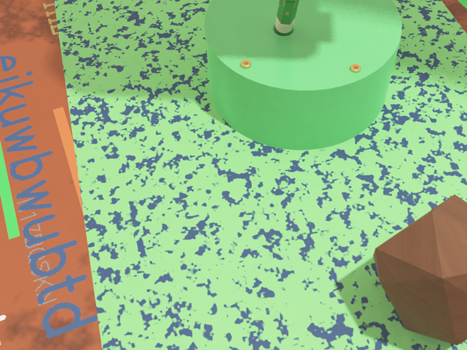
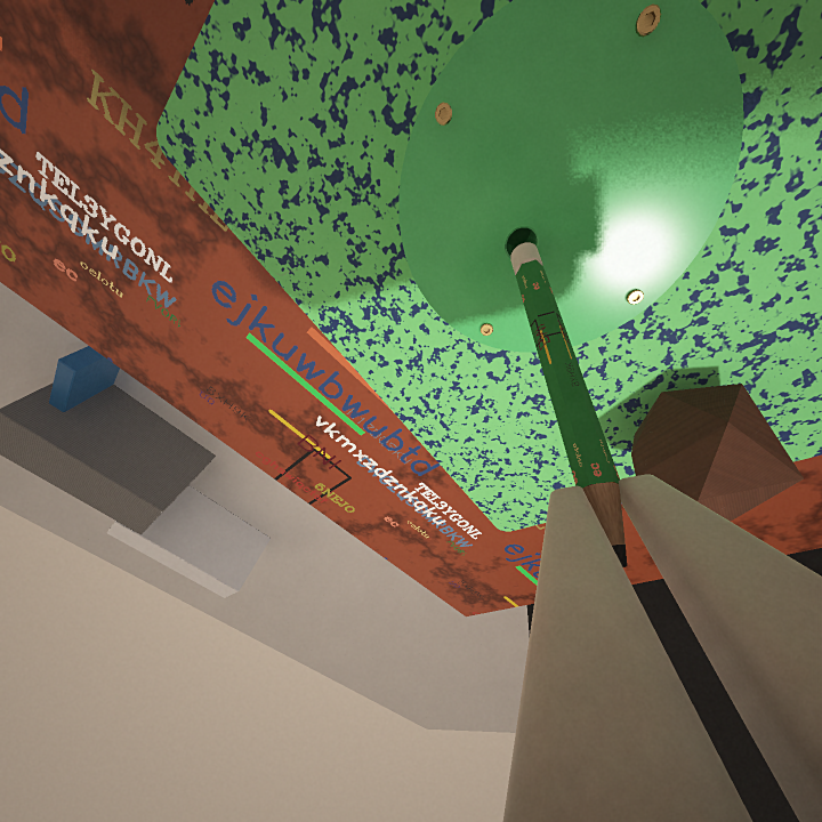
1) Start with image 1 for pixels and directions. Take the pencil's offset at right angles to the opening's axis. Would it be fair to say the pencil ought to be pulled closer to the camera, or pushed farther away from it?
pushed

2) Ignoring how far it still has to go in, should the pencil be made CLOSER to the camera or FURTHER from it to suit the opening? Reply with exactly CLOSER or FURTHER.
FURTHER

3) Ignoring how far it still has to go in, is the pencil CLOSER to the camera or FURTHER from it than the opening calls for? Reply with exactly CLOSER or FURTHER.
CLOSER

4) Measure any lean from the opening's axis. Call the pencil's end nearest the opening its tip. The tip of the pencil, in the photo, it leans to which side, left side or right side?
left

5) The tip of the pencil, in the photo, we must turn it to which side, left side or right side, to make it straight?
right

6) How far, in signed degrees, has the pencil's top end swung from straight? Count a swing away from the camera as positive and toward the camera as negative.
-26°
